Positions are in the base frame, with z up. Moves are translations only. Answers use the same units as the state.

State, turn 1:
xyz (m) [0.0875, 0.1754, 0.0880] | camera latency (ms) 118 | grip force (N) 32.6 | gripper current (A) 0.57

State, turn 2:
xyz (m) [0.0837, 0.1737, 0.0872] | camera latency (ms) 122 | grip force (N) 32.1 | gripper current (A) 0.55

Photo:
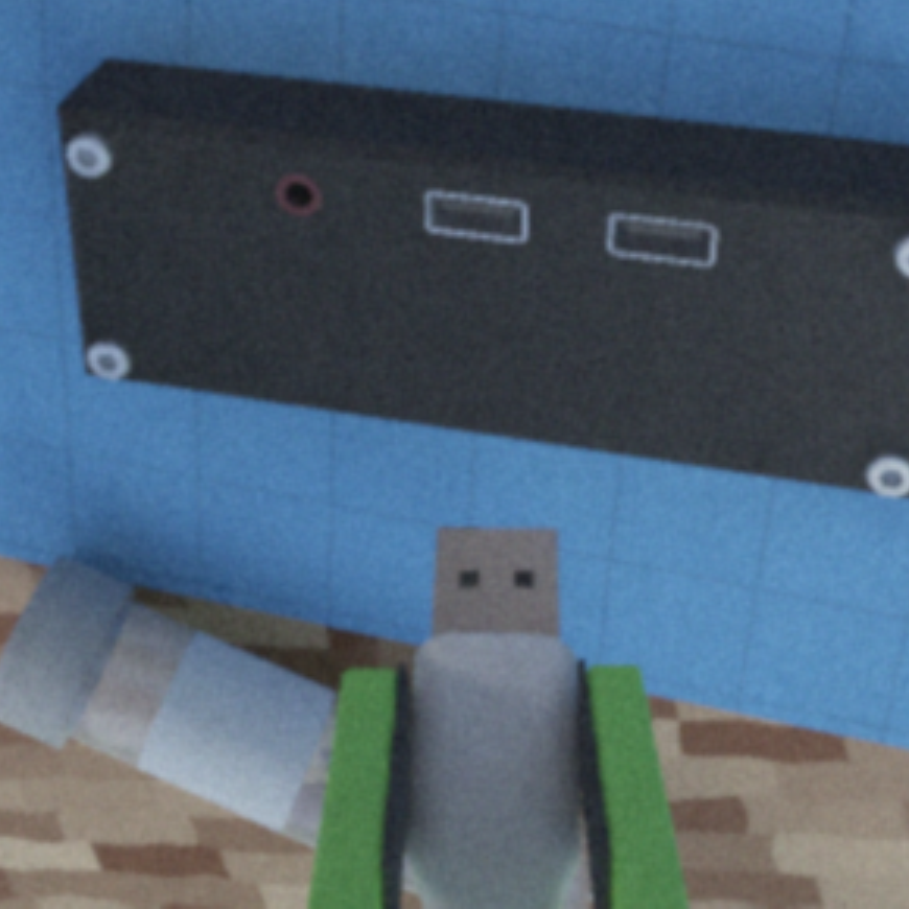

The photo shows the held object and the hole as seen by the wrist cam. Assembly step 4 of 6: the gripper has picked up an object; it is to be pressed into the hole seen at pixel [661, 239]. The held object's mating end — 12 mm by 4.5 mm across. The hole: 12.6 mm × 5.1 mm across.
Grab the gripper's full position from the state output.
[0.0837, 0.1737, 0.0872]
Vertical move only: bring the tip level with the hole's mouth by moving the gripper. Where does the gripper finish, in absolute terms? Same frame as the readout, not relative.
[0.0837, 0.1737, 0.0343]
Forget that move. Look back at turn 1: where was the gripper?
[0.0875, 0.1754, 0.0880]
